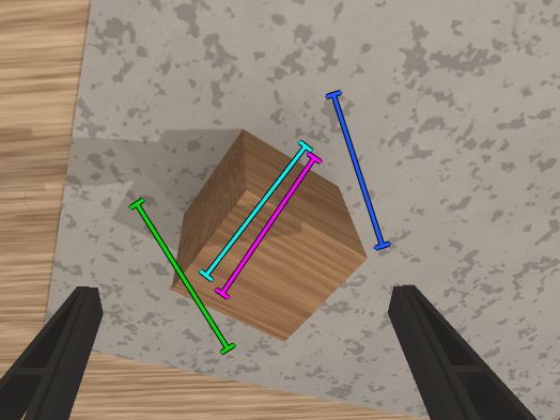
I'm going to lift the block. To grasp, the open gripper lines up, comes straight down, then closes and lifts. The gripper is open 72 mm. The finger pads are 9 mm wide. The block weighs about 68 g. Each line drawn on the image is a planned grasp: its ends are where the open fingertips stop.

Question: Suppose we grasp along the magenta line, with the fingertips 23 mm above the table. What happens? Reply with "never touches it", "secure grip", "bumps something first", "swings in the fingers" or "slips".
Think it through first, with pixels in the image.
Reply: Open fingertips: (222, 293) and (314, 157)
Way in: clear.
The fingers overlap it by 26 mm from their tips.
Width at the pads: 48 mm
Once gripped, the pads press on it about 5° from head-on.
Weight: about 68 g
Center of mass: (263, 233), 1 mm horizontally from the middle of where it's gripped
The pads can hold that.
Answer: secure grip
